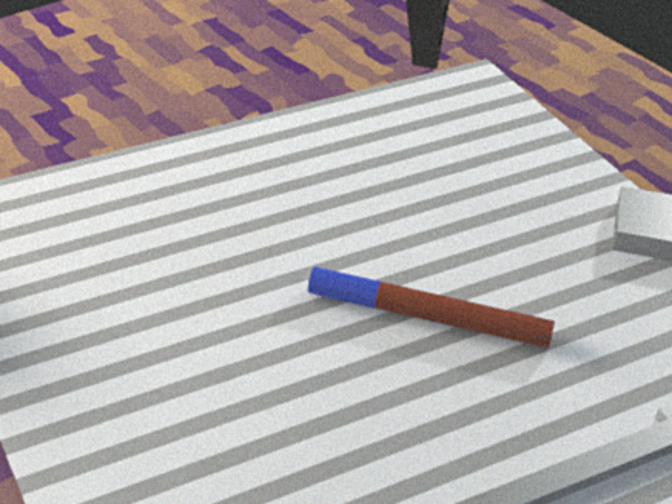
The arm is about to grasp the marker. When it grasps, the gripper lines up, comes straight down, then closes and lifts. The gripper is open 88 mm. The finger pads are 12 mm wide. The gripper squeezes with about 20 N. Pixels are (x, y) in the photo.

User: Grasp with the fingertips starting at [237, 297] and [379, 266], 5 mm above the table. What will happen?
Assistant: A finger catches its edge, and pushes it aside.
